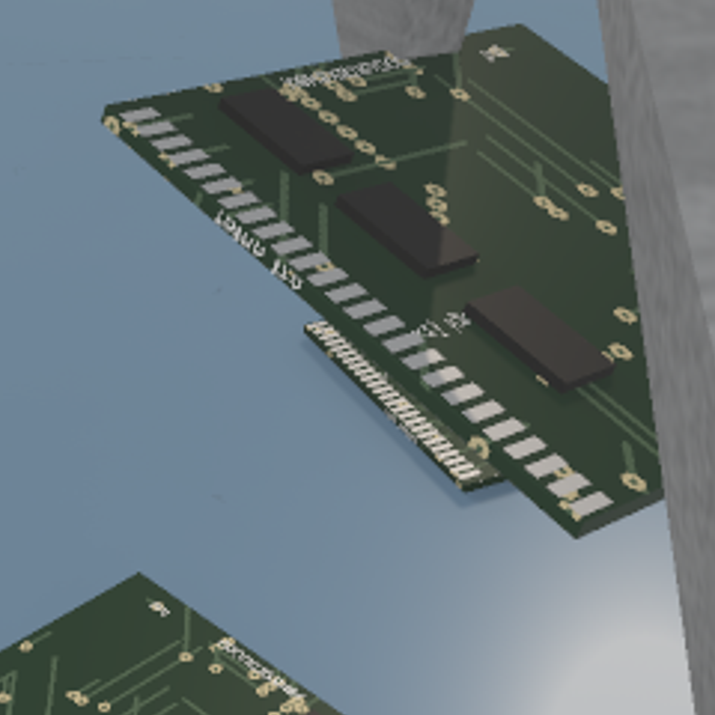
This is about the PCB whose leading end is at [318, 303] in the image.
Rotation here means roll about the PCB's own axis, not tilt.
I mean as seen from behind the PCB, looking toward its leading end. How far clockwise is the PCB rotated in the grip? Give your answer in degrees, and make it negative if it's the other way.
-14

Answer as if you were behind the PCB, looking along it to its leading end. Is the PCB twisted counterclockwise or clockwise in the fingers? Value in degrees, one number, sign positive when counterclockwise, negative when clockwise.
14

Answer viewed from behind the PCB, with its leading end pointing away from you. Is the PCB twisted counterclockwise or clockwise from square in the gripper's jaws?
Counterclockwise
